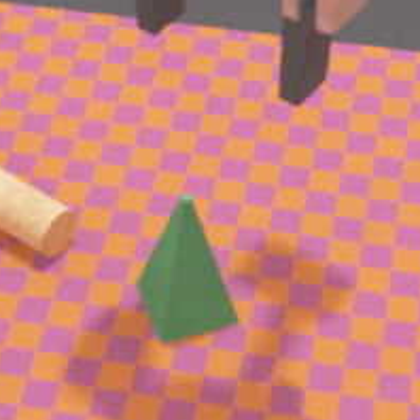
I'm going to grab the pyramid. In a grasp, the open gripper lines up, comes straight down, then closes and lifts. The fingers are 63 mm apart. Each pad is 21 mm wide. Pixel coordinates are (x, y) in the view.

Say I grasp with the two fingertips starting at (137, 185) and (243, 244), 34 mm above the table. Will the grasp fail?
Yes
